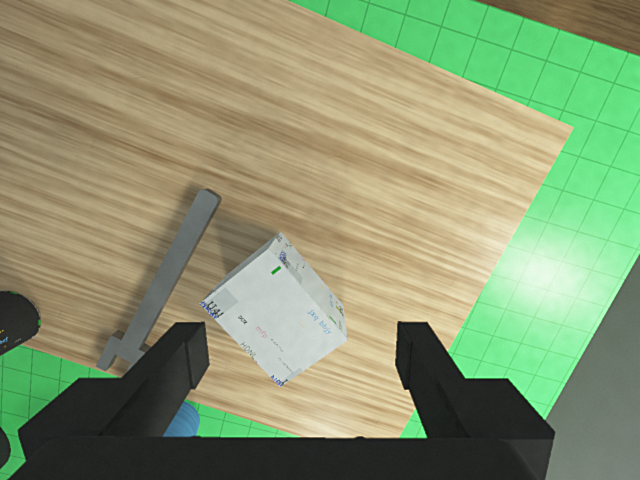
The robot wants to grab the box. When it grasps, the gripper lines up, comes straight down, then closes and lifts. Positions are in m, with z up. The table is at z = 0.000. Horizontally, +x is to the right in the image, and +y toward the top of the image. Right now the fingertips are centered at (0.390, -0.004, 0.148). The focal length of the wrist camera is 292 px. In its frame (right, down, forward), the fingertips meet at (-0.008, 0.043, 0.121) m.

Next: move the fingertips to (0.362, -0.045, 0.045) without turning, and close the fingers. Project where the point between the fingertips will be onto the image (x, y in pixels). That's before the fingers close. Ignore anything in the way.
(276, 313)

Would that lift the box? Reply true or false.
false

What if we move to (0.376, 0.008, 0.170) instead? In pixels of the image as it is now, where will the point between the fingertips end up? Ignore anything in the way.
(251, 346)

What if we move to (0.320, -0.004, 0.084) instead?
(197, 283)
